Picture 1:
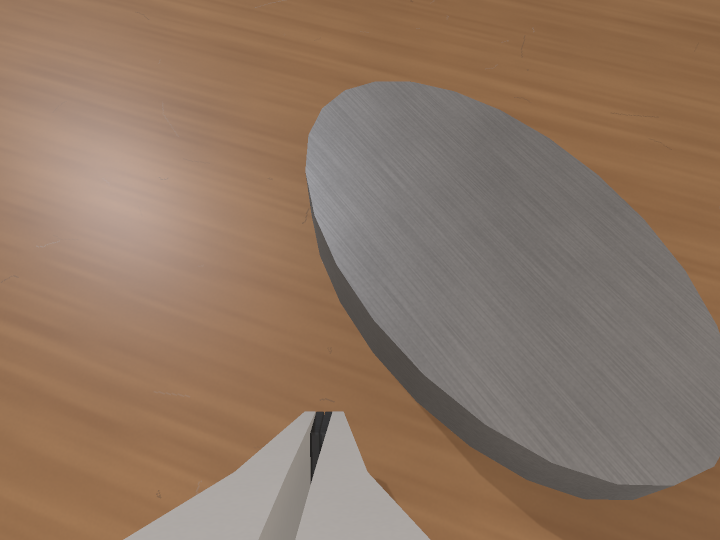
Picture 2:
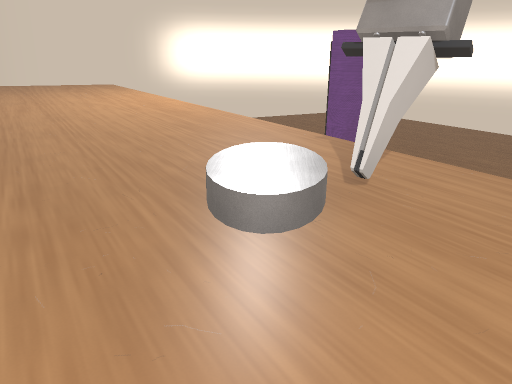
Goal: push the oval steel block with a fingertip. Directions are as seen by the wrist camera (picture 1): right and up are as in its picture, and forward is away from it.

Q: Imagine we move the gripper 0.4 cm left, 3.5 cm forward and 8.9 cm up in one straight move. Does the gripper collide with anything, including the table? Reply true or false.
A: true

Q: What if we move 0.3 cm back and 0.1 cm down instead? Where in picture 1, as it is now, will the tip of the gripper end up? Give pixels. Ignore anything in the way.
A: (324, 449)
